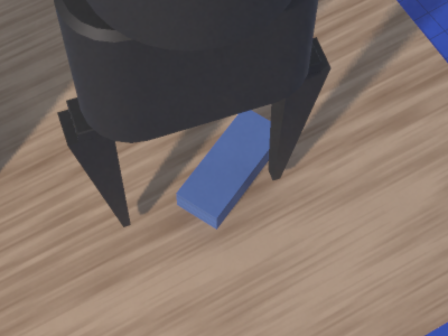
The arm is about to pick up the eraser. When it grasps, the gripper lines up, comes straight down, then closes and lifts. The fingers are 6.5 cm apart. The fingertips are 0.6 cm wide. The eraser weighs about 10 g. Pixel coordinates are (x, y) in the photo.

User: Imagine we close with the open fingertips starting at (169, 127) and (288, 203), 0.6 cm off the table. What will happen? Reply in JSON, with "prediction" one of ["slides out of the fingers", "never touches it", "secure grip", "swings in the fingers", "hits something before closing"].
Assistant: {"prediction": "secure grip"}
